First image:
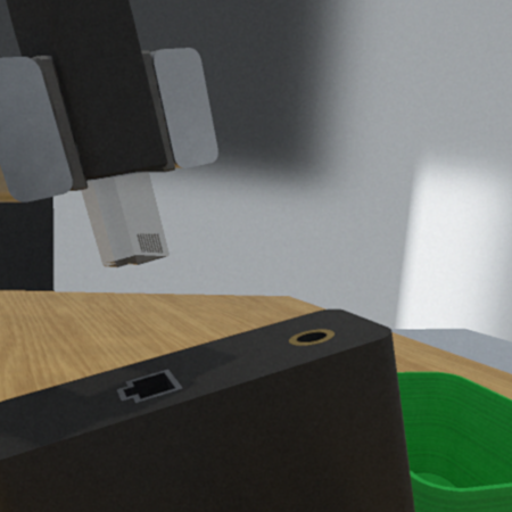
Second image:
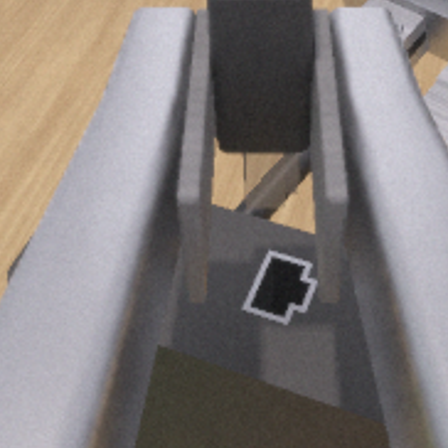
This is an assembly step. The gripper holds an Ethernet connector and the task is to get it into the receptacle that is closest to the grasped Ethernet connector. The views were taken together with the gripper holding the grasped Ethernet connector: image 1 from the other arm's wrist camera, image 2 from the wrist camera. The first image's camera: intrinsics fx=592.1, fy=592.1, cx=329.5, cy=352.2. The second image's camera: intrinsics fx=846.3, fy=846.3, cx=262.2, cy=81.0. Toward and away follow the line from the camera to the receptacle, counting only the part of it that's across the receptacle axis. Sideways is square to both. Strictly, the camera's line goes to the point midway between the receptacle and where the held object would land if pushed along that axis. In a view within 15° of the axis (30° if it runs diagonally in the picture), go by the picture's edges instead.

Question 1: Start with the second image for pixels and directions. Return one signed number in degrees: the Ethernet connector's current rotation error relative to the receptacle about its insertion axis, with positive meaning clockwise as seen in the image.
-21
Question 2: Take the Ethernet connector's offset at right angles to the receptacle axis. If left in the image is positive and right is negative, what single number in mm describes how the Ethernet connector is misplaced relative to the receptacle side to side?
+2 mm
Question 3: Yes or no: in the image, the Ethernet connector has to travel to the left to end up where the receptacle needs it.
No
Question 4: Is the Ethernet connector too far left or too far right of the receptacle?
left
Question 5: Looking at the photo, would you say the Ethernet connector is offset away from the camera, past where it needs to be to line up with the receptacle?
Yes
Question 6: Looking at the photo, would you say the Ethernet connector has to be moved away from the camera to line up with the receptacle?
No
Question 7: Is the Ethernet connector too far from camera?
Yes
